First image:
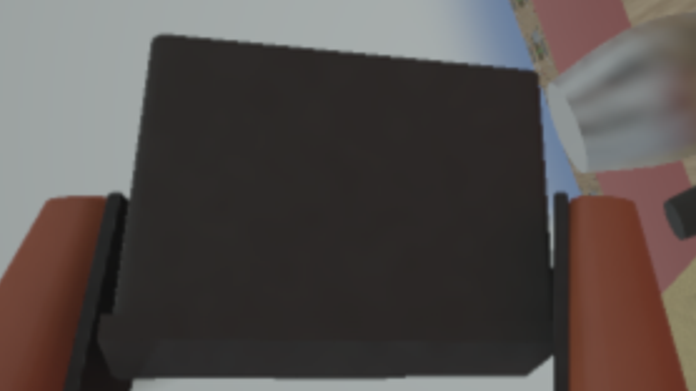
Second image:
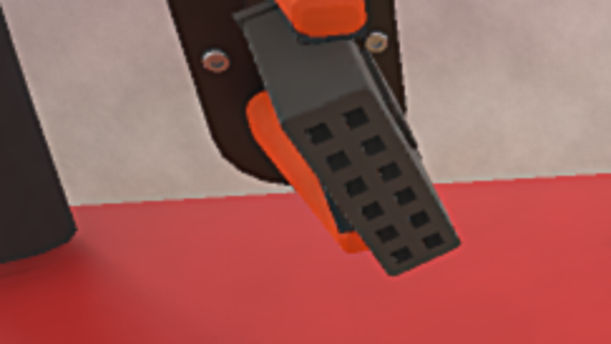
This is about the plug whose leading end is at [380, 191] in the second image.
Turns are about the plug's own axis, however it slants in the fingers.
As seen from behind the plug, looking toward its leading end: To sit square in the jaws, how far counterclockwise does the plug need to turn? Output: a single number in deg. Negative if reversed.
18
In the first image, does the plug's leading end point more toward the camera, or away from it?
Away
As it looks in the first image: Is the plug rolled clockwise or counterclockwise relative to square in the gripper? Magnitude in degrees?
Clockwise, 18 deg
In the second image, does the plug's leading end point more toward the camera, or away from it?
Toward
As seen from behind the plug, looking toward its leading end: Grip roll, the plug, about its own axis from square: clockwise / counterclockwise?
Clockwise
